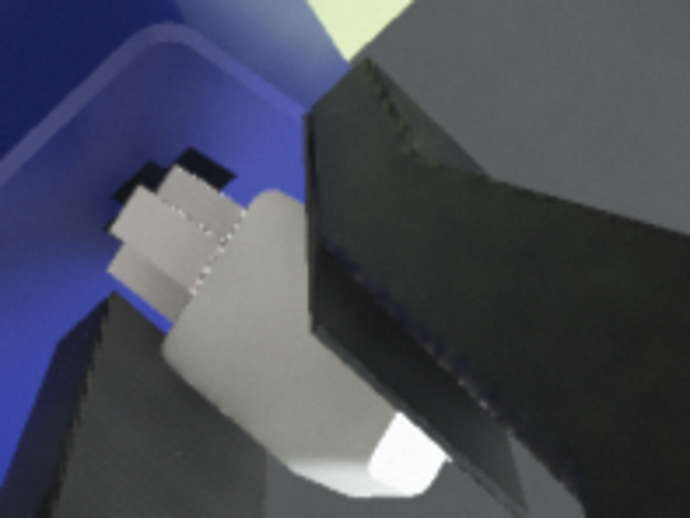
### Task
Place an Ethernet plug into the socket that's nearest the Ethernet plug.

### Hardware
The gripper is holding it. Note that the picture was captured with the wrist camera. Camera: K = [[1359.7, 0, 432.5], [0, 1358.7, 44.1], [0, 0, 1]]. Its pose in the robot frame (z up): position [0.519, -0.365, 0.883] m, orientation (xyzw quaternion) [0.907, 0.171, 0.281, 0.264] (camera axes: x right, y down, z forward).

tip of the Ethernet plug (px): [164, 229]
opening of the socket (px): [170, 202]
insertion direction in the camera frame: [-0.42, -0.57, 0.70]
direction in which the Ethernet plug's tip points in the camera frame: [-0.65, -0.26, 0.72]
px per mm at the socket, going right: 10.5
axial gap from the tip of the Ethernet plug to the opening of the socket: 2 mm
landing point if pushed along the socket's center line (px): [157, 213]
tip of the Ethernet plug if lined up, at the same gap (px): [177, 218]
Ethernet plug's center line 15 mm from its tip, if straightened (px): [211, 343]

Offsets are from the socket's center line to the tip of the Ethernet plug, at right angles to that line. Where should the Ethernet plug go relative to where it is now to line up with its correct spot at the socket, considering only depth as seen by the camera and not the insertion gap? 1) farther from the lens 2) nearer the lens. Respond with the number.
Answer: 2

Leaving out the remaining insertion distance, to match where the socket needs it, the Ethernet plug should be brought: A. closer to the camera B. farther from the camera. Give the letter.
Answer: A

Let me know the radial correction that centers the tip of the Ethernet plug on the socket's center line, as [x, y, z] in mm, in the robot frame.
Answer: [0.8, 1.6, 0.0]

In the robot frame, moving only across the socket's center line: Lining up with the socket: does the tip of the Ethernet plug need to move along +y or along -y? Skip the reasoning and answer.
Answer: +y

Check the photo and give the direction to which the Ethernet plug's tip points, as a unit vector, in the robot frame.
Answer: [-0.12, -0.36, -0.92]

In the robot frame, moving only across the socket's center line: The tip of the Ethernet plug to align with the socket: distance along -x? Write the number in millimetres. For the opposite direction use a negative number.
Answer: -1

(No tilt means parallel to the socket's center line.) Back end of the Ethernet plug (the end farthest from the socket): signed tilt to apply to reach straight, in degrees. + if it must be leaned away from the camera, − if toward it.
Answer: 13°

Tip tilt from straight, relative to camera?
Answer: 13° away from the camera.
